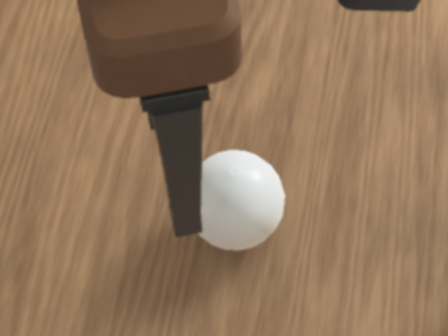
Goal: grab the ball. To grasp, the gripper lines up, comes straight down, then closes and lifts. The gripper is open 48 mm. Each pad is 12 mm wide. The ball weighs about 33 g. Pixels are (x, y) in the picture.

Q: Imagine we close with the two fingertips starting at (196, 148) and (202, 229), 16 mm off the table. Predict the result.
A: A finger hits the ball on the way in.
